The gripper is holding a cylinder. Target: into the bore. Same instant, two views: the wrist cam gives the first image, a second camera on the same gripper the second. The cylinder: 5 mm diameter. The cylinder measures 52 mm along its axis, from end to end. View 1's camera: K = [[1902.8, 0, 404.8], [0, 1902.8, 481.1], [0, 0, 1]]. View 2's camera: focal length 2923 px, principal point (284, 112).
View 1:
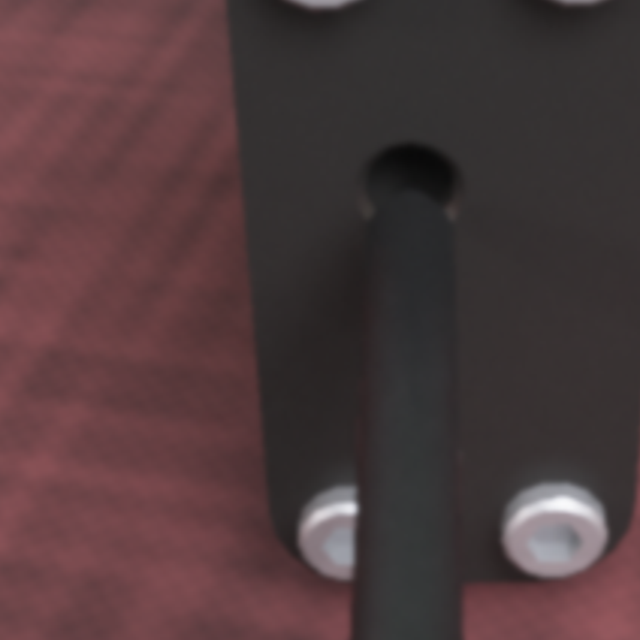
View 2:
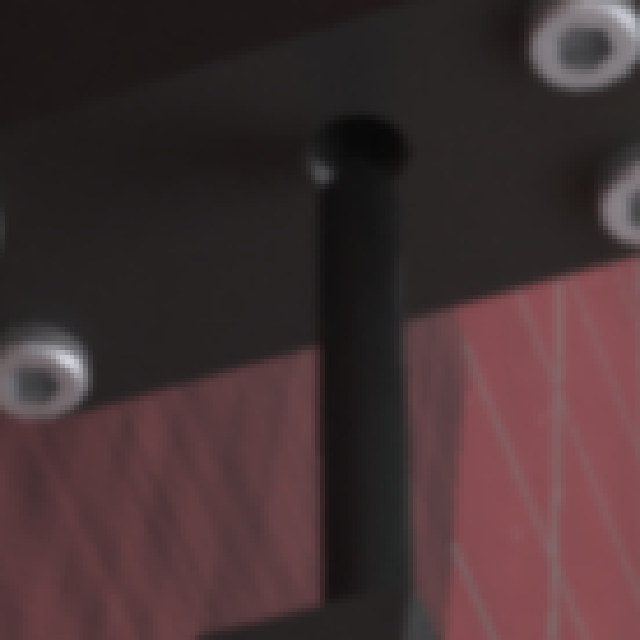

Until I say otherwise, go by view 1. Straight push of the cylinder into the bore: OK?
Yes. It's lined up and straight, so slide it straight in.

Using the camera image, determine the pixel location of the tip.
(410, 205)

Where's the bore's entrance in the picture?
(410, 190)

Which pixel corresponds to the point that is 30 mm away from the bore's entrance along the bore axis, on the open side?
(413, 527)

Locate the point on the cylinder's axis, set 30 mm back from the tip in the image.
(407, 551)

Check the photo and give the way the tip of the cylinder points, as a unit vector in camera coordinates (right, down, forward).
[0.01, -0.64, 0.77]

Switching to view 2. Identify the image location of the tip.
(357, 170)

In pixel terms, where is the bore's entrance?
(357, 152)

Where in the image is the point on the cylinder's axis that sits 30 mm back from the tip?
(366, 534)

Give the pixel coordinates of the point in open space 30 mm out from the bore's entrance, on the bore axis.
(368, 515)

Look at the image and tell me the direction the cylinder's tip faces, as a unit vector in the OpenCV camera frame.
[0.00, -0.64, 0.77]

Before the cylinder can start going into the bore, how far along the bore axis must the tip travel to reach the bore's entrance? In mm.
1.6 mm

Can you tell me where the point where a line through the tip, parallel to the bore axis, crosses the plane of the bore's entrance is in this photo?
(357, 153)

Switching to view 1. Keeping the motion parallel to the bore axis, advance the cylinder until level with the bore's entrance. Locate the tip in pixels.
(410, 190)

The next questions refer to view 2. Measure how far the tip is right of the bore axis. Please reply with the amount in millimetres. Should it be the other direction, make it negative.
0.0

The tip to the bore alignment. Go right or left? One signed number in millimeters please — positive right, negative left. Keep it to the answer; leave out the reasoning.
0.0

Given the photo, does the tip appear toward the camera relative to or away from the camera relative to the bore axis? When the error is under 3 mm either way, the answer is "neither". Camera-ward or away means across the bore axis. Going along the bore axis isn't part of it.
neither
